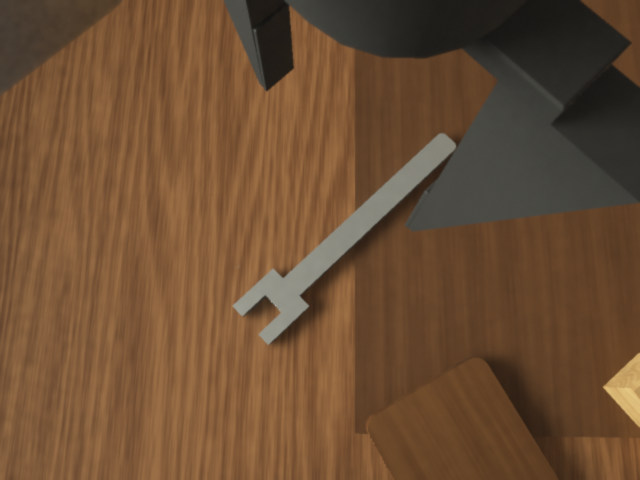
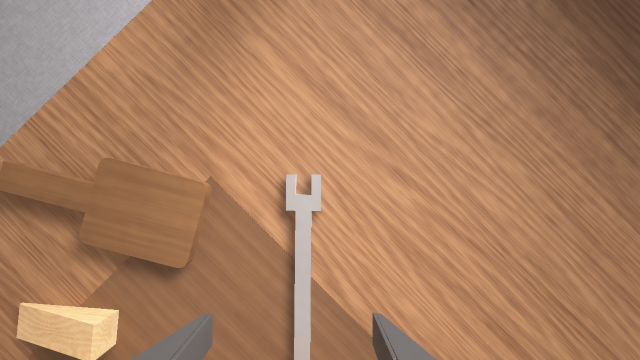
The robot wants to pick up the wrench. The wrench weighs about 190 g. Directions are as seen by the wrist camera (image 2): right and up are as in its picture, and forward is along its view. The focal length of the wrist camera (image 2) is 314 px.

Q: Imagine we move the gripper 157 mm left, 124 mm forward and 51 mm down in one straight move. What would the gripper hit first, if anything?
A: Nothing

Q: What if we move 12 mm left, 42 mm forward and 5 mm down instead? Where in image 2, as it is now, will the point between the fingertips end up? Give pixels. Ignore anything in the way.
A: [277, 302]

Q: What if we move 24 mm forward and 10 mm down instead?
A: [296, 326]

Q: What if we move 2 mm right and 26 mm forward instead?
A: [300, 304]

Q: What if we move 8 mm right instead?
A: [311, 328]

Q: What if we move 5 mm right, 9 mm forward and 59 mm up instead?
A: [305, 192]

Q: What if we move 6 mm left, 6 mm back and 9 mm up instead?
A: [277, 313]
